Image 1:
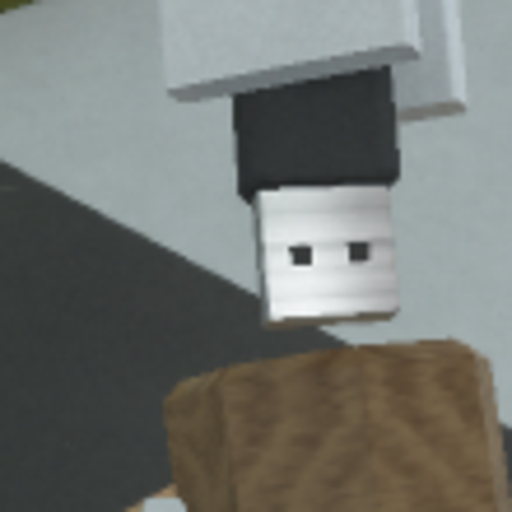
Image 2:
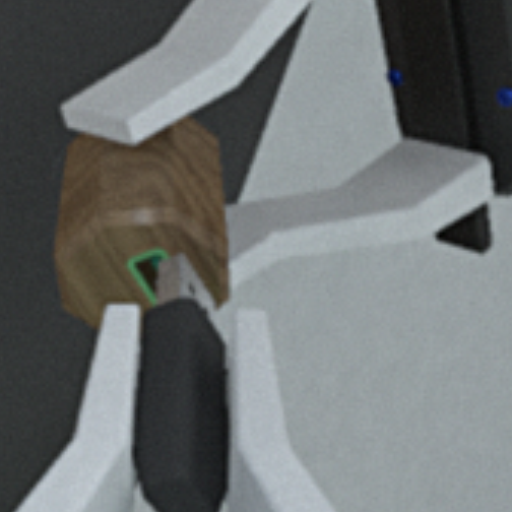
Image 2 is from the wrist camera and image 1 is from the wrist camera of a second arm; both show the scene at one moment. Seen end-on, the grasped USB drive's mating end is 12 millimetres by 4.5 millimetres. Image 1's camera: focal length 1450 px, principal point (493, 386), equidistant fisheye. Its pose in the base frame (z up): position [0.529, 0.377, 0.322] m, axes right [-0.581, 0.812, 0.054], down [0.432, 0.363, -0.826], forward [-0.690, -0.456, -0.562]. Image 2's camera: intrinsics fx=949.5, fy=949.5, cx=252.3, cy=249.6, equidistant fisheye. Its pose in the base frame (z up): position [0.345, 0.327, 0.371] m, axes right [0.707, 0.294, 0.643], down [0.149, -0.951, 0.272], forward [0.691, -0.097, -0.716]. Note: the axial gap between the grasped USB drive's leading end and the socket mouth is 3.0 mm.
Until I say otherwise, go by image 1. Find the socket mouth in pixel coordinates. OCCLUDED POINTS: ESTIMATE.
(320, 361)
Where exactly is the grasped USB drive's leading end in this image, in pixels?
(331, 321)
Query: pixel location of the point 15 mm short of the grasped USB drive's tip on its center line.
(316, 159)
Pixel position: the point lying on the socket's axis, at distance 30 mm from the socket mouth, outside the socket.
(280, 50)
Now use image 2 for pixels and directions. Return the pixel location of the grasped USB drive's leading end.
(187, 282)
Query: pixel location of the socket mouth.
(162, 283)
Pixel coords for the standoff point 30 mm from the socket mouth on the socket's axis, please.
(165, 418)
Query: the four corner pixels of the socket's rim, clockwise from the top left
(132, 263), (158, 252), (191, 302), (165, 312)
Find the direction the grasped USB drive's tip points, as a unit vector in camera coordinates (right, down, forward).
[-0.03, -0.61, 0.79]
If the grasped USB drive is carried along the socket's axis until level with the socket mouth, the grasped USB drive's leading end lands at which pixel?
(186, 270)
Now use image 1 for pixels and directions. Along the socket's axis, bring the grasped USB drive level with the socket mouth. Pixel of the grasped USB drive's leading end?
(335, 354)
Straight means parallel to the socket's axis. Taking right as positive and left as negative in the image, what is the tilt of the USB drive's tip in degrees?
-2.5°
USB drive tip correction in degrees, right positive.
2.5
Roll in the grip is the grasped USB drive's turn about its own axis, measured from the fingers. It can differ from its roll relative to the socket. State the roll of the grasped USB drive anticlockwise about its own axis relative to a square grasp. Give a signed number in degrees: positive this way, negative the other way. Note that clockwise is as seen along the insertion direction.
28.4
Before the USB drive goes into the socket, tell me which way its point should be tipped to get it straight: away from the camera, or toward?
Away
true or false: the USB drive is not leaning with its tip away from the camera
true
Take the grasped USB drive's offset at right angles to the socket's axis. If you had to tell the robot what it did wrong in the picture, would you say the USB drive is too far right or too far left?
I'd say it's too far right.
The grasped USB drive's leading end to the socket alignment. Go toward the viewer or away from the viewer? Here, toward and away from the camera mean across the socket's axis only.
away
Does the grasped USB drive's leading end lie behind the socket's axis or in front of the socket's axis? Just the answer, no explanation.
in front
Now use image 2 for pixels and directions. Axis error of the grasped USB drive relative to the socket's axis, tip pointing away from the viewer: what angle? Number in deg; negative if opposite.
1.7
